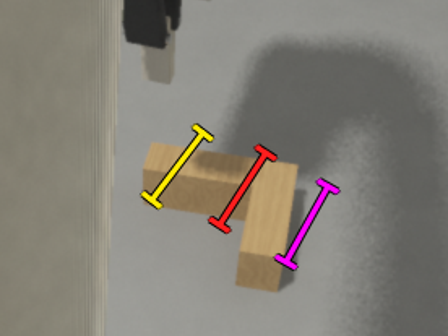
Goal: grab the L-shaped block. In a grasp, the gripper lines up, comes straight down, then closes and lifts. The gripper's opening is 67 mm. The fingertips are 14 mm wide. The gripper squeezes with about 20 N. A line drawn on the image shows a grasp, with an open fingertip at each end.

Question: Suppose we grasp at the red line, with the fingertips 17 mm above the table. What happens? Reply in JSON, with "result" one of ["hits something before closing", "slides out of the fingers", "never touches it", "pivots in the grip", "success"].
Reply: {"result": "success"}
